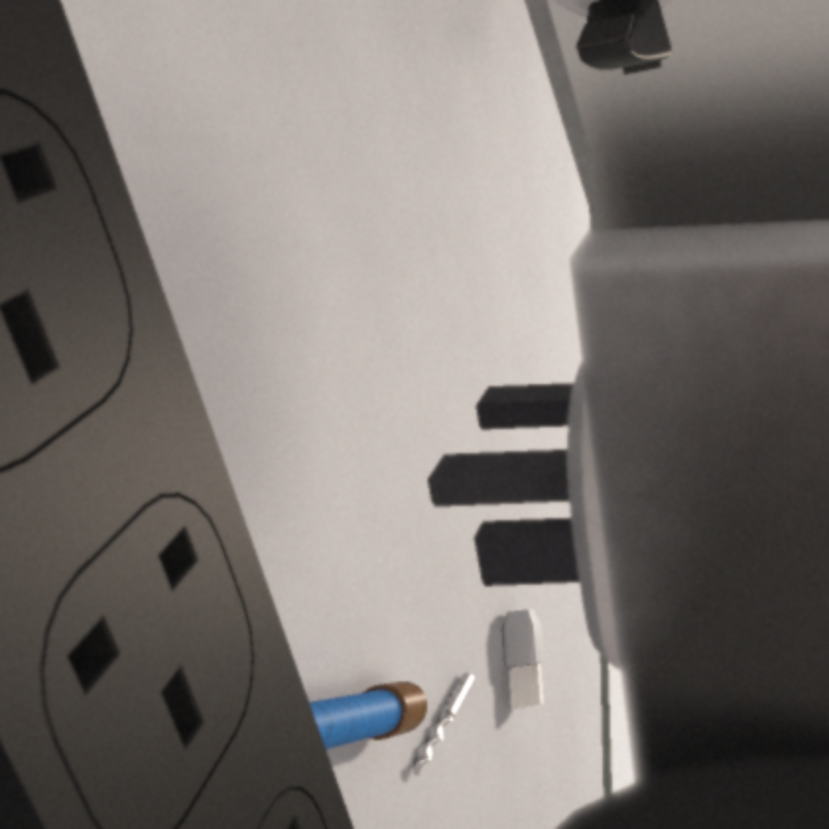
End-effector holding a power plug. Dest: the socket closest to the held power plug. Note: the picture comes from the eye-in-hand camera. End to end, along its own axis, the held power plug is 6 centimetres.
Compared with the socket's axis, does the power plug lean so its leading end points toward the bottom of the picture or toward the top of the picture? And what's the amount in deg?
up, 5°
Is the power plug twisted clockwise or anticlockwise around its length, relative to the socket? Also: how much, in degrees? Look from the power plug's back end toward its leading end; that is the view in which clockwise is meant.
0°
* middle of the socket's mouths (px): [164, 662]
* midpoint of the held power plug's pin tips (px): [471, 505]
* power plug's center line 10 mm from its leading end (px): [546, 502]
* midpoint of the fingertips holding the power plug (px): [798, 454]
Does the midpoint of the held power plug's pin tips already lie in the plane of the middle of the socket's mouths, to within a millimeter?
no
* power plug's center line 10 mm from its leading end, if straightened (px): [546, 496]
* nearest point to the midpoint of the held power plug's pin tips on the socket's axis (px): [484, 622]
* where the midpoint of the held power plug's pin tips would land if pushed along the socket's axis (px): [153, 545]
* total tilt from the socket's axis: 5°
